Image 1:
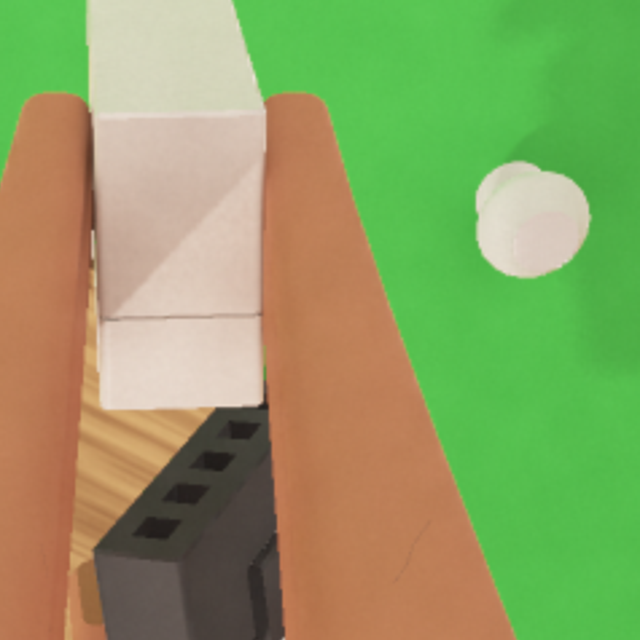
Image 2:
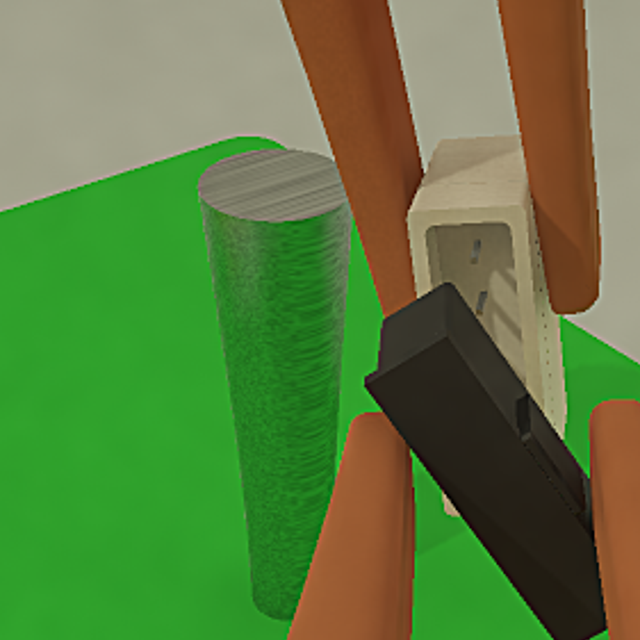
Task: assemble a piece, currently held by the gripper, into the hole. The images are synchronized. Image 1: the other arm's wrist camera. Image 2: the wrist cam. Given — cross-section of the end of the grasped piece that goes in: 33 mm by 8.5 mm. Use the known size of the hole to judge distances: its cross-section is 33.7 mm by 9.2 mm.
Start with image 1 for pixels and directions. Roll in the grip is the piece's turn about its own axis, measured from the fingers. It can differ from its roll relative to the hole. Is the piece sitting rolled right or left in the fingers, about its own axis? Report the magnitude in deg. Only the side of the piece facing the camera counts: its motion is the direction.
left, 30°
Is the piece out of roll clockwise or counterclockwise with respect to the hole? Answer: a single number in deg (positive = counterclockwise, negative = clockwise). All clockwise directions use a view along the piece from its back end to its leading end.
27
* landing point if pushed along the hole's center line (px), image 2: (516, 365)
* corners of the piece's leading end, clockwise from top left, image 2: (377, 321), (449, 277), (621, 524), (553, 562)
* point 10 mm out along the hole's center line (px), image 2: (473, 409)
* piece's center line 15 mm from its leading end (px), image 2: (507, 495)
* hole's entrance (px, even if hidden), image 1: (170, 311)
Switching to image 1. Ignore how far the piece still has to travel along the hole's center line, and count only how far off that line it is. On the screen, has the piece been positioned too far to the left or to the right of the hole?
It has been positioned too far to the right.
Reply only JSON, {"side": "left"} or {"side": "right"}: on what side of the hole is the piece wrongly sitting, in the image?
{"side": "right"}
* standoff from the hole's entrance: 14.4 mm
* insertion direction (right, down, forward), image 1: [-0.01, -0.93, -0.36]
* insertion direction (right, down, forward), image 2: [0.08, -0.47, 0.88]
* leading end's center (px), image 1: (213, 461)
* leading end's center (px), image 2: (503, 426)
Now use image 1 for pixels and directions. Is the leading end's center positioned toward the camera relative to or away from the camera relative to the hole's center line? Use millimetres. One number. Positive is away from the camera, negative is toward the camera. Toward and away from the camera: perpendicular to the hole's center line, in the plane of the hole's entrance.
0.1
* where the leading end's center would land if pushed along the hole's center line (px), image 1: (212, 311)
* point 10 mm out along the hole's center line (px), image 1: (171, 416)
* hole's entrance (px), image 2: (483, 367)
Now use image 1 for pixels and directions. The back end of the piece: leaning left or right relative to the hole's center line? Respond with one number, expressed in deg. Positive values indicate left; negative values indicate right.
-7
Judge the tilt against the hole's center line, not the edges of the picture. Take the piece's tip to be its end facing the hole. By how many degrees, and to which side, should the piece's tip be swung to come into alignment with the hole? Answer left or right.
7 degrees, right
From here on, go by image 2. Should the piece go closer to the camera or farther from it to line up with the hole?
Farther
